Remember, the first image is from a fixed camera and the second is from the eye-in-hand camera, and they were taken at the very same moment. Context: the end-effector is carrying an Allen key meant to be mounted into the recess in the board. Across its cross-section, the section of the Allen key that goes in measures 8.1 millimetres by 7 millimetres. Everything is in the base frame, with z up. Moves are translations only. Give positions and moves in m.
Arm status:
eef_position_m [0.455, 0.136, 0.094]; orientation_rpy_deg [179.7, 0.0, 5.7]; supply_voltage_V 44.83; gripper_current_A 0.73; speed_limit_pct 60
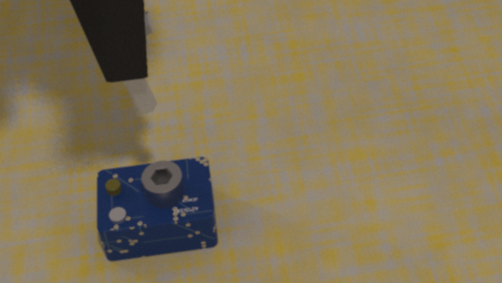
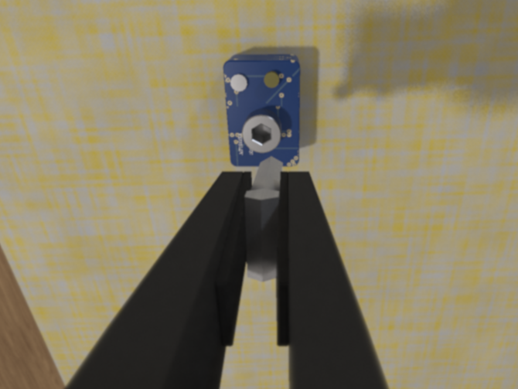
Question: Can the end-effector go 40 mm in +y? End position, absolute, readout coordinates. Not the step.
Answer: [0.455, 0.176, 0.094]

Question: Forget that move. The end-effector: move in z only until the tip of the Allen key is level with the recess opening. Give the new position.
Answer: [0.455, 0.136, 0.058]
